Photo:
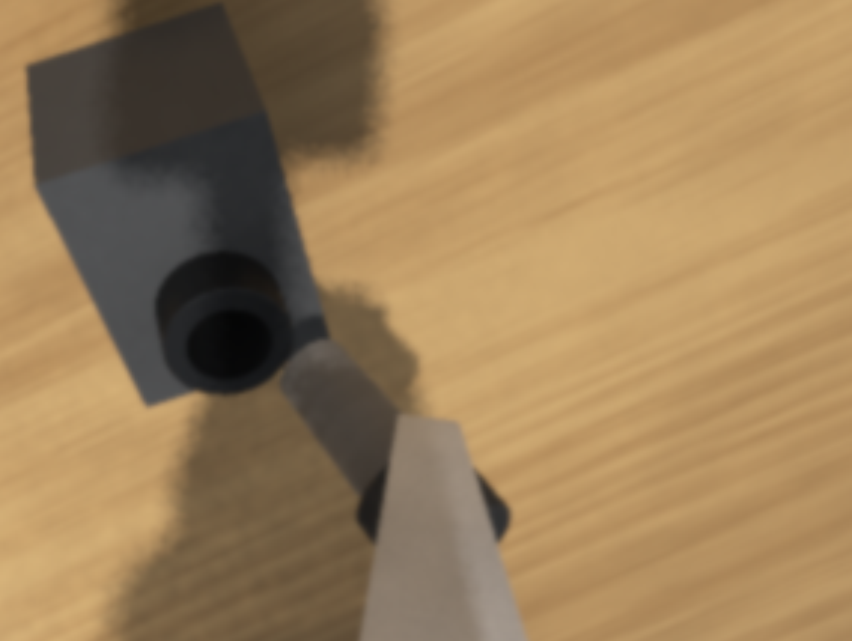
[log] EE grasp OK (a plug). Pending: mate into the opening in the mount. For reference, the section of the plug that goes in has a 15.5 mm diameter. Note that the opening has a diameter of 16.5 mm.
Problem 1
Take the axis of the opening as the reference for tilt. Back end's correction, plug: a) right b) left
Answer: b
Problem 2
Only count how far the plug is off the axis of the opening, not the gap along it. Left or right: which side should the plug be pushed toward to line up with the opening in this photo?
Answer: left
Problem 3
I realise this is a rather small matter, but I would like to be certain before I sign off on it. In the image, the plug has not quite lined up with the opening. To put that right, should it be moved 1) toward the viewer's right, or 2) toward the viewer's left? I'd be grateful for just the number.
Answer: 2
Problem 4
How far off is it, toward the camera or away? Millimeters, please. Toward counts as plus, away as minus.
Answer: -3.3 mm
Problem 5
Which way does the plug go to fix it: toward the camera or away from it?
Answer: Toward the camera, 3.3 mm.
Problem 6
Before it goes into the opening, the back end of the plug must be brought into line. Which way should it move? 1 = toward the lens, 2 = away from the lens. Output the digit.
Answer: 1
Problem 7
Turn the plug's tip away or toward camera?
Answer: away
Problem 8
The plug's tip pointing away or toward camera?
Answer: toward
